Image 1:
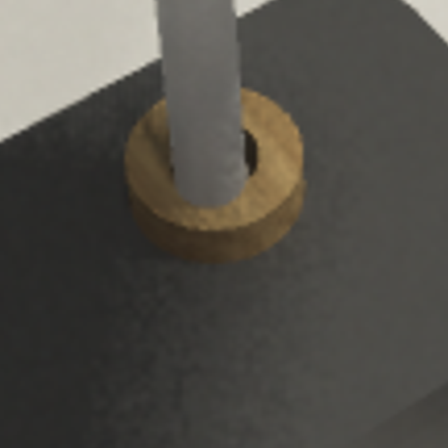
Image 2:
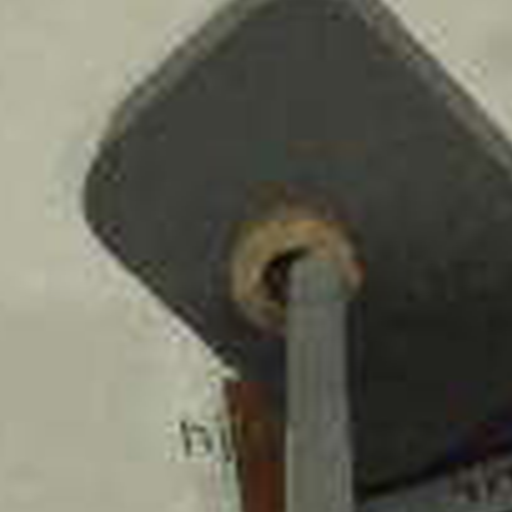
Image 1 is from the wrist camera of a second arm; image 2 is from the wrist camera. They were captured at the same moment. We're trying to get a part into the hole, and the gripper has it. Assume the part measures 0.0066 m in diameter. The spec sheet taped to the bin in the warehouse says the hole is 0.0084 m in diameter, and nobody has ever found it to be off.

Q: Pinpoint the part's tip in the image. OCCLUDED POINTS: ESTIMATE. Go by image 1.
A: (210, 178)
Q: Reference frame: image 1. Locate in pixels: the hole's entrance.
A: (214, 155)
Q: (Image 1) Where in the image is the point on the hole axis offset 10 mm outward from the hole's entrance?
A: (209, 87)
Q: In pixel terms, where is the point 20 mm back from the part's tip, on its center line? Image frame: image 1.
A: (198, 39)
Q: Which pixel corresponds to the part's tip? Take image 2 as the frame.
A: (315, 277)
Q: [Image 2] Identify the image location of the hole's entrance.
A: (294, 278)
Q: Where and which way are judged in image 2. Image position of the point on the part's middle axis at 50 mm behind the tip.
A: (318, 446)
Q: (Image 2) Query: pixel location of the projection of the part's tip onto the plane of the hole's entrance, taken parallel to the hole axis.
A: (315, 277)
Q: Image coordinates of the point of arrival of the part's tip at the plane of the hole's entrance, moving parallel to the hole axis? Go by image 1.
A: (210, 179)
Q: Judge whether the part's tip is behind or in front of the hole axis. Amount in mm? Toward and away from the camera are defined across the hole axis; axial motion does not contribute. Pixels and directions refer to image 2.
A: in front, 0.2 mm
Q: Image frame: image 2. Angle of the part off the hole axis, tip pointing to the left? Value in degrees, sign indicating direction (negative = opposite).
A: 0.7
